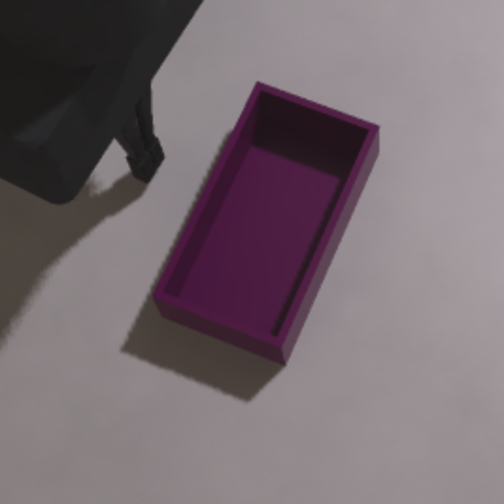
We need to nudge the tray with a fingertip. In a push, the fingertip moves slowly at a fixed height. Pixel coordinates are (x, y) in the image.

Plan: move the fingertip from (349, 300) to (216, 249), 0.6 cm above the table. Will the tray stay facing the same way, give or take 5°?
No

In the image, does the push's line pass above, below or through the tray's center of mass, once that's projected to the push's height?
Below it

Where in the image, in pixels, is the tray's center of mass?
(271, 224)

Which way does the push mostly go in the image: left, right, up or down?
left
